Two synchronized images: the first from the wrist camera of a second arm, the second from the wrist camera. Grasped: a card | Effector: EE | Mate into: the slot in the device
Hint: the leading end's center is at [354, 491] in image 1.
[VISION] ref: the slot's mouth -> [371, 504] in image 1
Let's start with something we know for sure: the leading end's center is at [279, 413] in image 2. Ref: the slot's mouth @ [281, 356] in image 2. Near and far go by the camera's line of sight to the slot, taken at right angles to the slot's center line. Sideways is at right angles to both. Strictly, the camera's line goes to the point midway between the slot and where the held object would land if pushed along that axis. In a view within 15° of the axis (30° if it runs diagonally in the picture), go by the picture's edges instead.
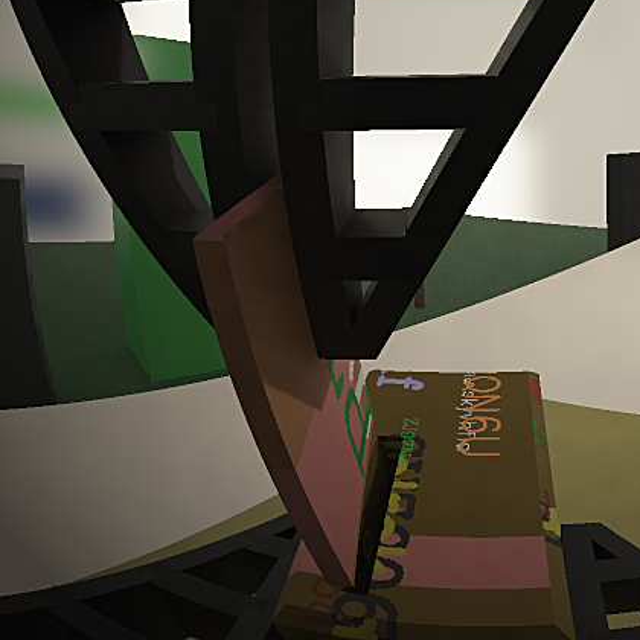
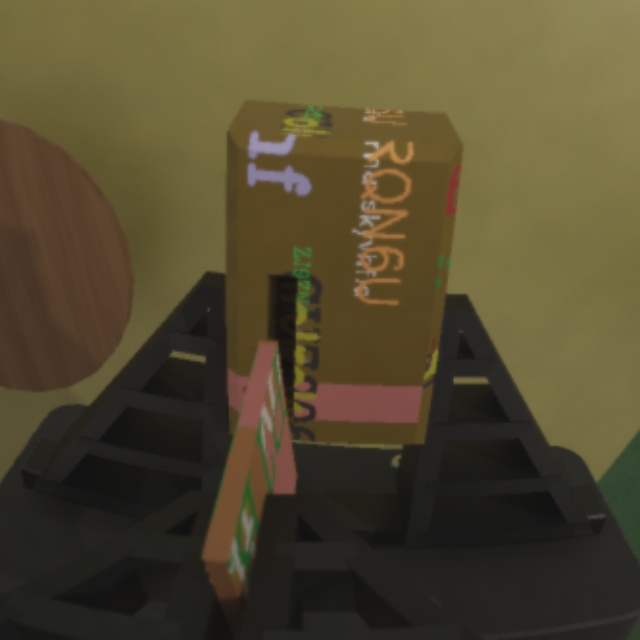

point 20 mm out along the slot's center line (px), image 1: [335, 365]
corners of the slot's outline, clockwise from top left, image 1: [377, 435], [404, 437], [368, 595], [330, 589]
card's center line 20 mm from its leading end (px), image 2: [256, 534]
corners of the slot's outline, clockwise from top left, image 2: [267, 274], [298, 276], [293, 426], [266, 424]
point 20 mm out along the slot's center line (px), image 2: [265, 462]
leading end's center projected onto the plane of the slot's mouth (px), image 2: [283, 381]
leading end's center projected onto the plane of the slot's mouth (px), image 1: [368, 531]
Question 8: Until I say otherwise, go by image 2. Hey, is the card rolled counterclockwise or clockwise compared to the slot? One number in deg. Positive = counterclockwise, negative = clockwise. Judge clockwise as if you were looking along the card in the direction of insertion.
6
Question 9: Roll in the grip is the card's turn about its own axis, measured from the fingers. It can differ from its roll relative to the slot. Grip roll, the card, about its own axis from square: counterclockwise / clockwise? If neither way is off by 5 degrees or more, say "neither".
neither
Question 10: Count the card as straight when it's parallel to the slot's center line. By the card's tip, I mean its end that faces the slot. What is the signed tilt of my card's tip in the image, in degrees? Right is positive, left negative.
2°
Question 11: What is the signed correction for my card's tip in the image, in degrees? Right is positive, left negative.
-2°
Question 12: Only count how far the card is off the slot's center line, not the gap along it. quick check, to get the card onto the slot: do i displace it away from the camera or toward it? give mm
toward the camera, 4.1 mm
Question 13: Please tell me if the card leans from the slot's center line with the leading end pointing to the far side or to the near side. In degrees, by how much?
1 degree to the near side
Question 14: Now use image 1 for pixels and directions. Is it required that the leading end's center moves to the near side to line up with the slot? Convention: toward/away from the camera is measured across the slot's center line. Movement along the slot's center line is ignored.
no
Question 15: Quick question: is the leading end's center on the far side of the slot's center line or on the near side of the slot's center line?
near side
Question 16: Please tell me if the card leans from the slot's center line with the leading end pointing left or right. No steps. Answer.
right
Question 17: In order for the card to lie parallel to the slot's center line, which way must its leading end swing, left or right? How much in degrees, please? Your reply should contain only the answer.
2 degrees left
